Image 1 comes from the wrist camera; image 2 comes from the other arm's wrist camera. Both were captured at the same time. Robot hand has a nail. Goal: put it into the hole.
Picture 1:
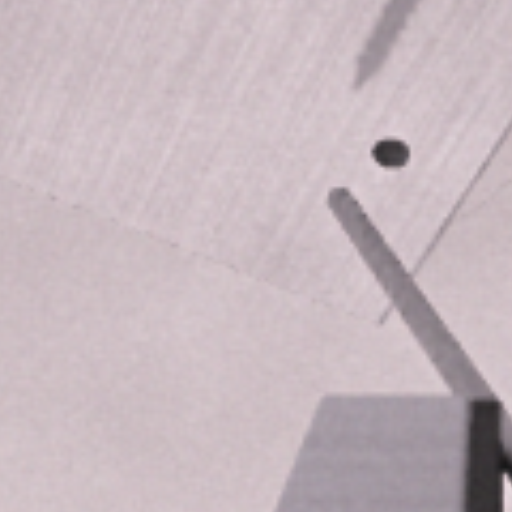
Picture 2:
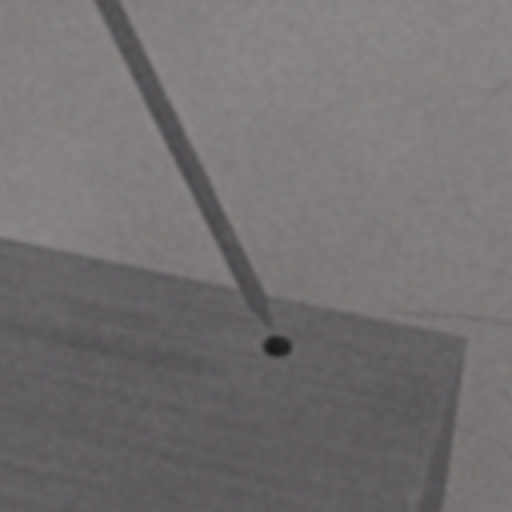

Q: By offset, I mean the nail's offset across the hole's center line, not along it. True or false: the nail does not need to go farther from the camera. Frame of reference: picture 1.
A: False
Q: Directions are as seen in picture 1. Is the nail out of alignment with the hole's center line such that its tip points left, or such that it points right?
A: Left
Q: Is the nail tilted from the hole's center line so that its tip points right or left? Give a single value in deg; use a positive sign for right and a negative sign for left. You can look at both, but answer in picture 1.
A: -14
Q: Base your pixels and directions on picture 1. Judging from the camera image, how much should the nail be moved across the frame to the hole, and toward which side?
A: 4.4 mm toward the right
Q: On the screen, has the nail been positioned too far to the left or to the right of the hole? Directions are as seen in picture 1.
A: It has been positioned too far to the left.
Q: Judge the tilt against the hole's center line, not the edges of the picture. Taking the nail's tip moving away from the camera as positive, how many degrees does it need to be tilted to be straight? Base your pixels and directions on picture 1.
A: -24°
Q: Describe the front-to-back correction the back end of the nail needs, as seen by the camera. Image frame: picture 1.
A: Leaning away from the camera
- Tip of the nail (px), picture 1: (332, 189)
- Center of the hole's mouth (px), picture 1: (391, 153)
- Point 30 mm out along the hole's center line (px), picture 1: (365, 404)
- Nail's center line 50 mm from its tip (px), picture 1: (500, 432)
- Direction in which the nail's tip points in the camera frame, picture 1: [-0.32, -0.39, 0.86]
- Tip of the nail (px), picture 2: (271, 328)
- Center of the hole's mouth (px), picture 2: (277, 346)
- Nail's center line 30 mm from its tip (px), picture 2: (147, 81)
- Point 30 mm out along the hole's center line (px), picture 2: (285, 128)
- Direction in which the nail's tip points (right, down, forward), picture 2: [0.39, 0.75, 0.54]
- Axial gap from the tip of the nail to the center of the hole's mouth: 7.2 mm
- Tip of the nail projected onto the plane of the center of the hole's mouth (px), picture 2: (269, 376)
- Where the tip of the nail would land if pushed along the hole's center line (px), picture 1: (339, 135)
